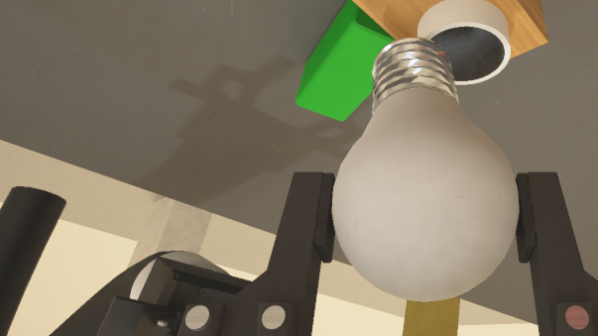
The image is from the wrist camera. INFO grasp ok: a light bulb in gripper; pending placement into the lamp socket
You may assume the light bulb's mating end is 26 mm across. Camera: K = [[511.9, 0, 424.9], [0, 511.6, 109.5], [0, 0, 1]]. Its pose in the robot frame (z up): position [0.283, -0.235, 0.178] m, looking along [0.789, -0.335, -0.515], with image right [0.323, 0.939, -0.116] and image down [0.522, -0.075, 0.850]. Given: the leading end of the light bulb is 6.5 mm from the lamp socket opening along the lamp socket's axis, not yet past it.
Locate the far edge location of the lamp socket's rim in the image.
(462, 81)
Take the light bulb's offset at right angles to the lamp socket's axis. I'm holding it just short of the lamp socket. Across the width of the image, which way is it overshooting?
To the left.
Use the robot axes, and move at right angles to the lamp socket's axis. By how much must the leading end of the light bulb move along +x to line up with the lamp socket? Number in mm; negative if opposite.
6.9
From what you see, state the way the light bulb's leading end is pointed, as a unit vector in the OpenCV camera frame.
[-0.08, -0.67, 0.74]
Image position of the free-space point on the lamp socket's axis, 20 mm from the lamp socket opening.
(466, 103)
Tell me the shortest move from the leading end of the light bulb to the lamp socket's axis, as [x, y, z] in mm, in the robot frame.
[6.9, 15.7, -1.8]
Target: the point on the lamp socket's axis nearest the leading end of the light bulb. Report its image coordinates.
(464, 70)
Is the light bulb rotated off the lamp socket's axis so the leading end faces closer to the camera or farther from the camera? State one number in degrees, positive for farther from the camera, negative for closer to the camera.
12
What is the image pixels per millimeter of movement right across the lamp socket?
3.0
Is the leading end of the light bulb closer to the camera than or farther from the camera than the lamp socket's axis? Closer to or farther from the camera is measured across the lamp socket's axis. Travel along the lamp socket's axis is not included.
Closer
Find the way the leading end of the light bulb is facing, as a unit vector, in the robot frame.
[0.21, -0.27, -0.94]
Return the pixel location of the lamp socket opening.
(463, 55)
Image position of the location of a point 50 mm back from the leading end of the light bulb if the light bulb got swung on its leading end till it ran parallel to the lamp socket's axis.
(407, 210)
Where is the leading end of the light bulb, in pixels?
(411, 67)
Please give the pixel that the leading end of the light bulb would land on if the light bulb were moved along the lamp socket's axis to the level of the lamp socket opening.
(412, 52)
